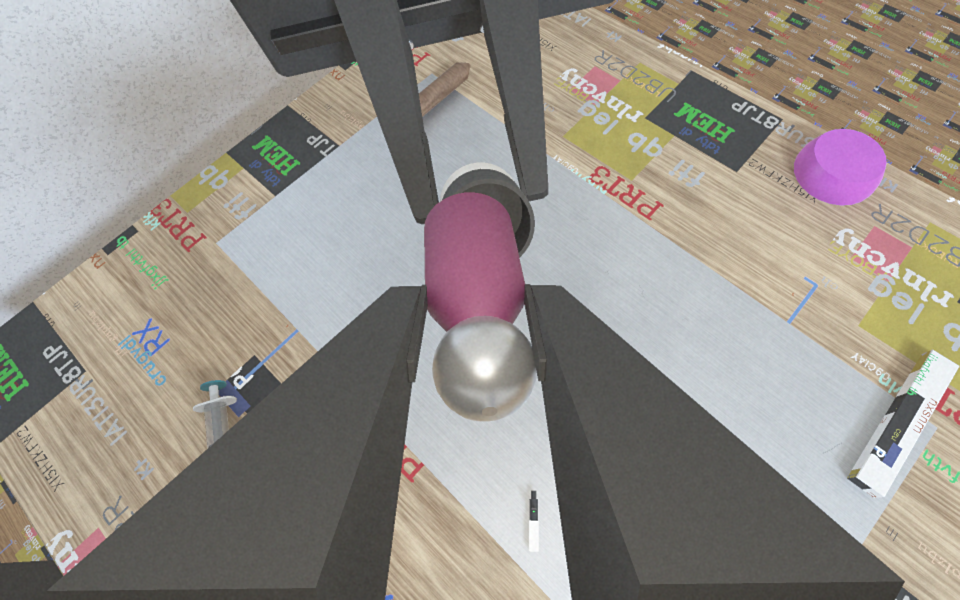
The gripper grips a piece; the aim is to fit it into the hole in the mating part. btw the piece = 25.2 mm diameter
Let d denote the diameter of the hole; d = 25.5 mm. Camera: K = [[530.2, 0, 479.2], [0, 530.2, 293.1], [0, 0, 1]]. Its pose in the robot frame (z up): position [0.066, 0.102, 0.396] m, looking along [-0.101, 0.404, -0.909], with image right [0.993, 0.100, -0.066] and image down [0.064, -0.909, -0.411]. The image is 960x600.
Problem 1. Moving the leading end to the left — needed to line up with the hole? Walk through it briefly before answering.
Leading end at (467, 229), hole at (488, 226)
Gap along the axis ≈ 4.3 mm
Pushed straight in, it lands at (467, 225)
Its miss has a component of 20.1 px to the left
Scale that way ≈ 3.38 px/mm
Offset = 20.1 / 3.38 = 5.9 mm
So: No
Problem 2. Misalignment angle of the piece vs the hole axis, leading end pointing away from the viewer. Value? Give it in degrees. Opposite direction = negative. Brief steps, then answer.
If it were straight, the piece would be seen about 16° from end-on
It's seen about 36° from end-on
Its rear end leans 36 - 16 = 20° away from the viewer, so its leading end points toward the viewer
So: -20
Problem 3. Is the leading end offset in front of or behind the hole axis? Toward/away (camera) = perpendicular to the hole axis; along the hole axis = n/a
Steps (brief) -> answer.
Leading end at (467, 229), hole at (488, 226)
Gap along the axis ≈ 4.3 mm
Pushed straight in, it lands at (467, 225)
Its miss has a component of 6.5 px toward the viewer
Scale that way ≈ 3.28 px/mm
Offset = 6.5 / 3.28 = 2.0 mm
So: In front
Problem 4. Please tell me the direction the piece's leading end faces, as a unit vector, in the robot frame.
[-0.20, 0.90, -0.39]
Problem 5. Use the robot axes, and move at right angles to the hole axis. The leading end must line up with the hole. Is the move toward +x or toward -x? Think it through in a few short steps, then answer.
Move to the right ≈ 5.9 mm, along [0.94, 0.33, 0.07]
Move away from the viewer ≈ 2.0 mm, along [0.28, -0.62, -0.73]
x: 5.9 × 0.94 + 2.0 × 0.28 = 6.1 mm
So: +x
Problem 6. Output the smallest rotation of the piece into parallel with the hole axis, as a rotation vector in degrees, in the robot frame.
[-19, -4, 2]
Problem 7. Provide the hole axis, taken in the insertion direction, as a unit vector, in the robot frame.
[-0.19, 0.71, -0.68]
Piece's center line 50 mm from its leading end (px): (483, 362)
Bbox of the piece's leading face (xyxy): [425, 193, 509, 262]
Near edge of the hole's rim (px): (476, 185)
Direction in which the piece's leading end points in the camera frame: [-0.09, -0.67, 0.74]
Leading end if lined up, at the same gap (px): (489, 230)
